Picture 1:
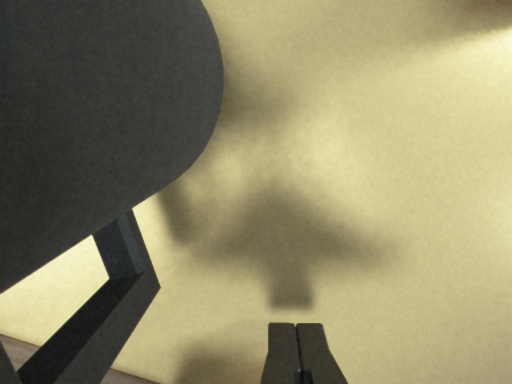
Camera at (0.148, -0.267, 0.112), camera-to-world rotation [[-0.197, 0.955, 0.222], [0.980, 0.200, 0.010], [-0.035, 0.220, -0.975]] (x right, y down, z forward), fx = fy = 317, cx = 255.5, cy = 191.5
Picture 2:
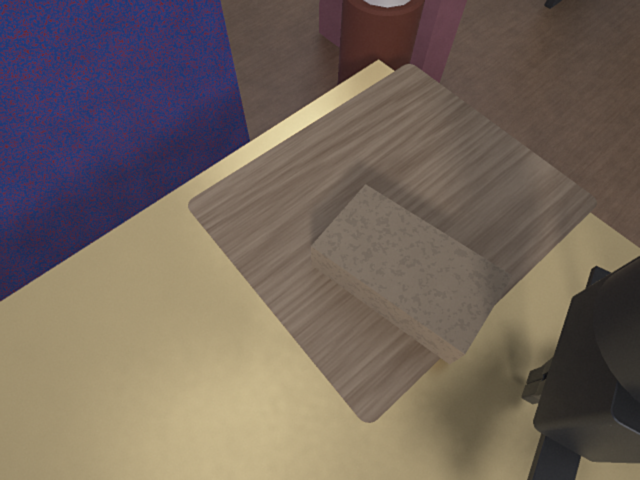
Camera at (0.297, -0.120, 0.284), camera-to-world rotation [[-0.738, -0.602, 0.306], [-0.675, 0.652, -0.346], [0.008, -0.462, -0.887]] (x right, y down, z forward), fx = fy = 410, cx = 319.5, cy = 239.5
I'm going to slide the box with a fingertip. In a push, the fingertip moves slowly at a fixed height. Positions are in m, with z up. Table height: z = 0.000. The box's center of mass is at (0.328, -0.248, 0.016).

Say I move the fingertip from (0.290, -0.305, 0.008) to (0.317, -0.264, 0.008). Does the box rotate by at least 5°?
Yes.

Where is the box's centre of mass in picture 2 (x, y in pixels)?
(405, 270)
